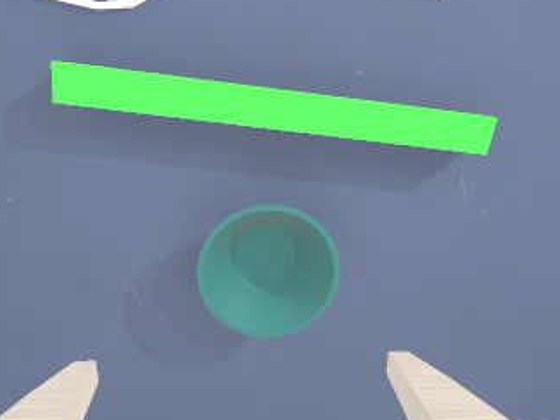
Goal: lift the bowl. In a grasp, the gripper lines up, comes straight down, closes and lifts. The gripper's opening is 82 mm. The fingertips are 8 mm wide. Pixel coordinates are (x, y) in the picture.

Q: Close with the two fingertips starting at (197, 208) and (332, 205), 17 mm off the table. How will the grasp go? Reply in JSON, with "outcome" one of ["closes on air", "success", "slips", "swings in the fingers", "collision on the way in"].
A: {"outcome": "slips"}
